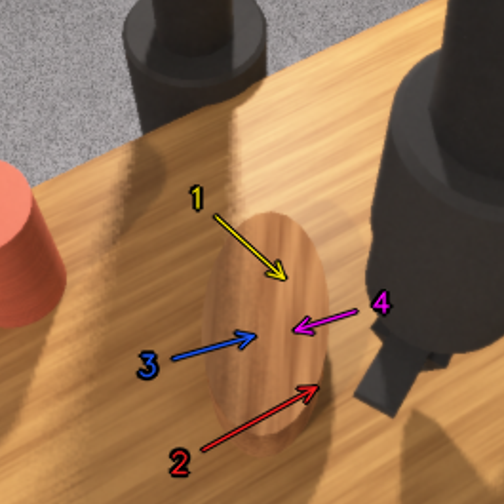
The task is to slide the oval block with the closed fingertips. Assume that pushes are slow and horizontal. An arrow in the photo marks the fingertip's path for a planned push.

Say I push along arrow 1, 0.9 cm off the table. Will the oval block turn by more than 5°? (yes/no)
yes
